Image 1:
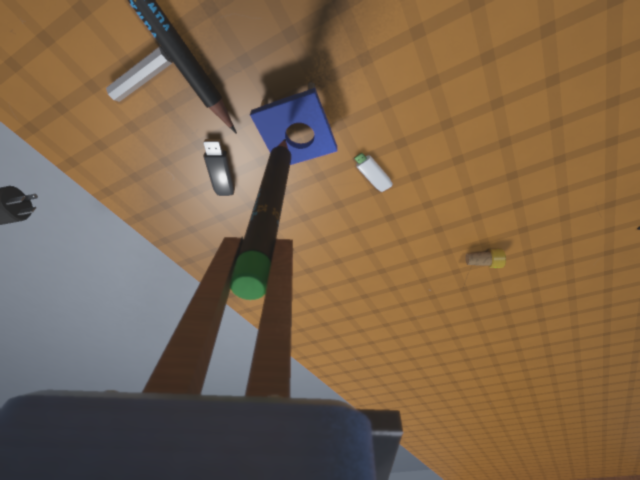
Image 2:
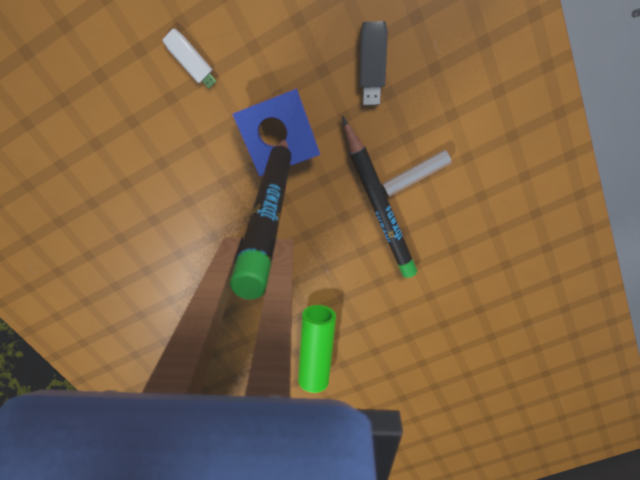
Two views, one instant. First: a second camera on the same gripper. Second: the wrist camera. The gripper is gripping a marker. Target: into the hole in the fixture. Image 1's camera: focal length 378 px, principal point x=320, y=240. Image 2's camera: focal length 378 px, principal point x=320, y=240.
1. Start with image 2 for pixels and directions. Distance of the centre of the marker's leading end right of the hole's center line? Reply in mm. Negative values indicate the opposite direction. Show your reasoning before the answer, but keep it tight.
Leading end at x=284, y=139, hole at x=272, y=132
Gap along the axis ≈ 9.8 mm
Pushed straight in, it lands at x=286, y=136
Its miss has a component of 13.5 px right
Scale that way ≈ 1.43 px/mm
Offset = 13.5 / 1.43 = 9.4 mm
=> +9.4
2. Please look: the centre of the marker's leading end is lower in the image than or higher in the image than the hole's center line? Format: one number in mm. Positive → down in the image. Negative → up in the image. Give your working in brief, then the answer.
Leading end at x=284, y=139, hole at x=272, y=132
Gap along the axis ≈ 9.8 mm
Pushed straight in, it lands at x=286, y=136
Its miss has a component of 4.2 px down in the image
Scale that way ≈ 1.46 px/mm
Offset = 4.2 / 1.46 = 2.9 mm
=> +2.9
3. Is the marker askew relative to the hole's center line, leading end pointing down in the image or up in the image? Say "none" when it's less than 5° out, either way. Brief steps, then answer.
Leading end at x=284, y=139
50 mm back along its center line: x=276, y=171
If it were straight, that would be at x=277, y=154
The difference has a component of 16.9 px down in the image
At about 1.76 px/mm, that's 16.9 / 1.76 = 9.6 mm
Its rear end leans asin(9.6 / 50) = 11° that way, so its leading end points up in the image
=> Up
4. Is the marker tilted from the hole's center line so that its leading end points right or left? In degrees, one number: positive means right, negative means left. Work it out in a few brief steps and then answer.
Leading end at x=284, y=139
50 mm back along its center line: x=276, y=171
If it were straight, that would be at x=277, y=154
The difference has a component of 1.2 px left
At about 1.77 px/mm, that's 1.2 / 1.77 = 0.7 mm
Its rear end leans asin(0.7 / 50) = 1° that way, so its leading end points right
=> +1
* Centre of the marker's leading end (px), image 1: x=284, y=139
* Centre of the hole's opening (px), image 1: x=299, y=136
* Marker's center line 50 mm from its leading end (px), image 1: x=276, y=172
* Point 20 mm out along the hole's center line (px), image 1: x=297, y=152
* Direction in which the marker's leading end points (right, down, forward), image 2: [0.02, -0.58, 0.81]
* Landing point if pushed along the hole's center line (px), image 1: x=286, y=132
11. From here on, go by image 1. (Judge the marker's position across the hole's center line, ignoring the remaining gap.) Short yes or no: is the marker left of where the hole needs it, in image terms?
Yes
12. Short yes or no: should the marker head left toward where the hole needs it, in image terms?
No
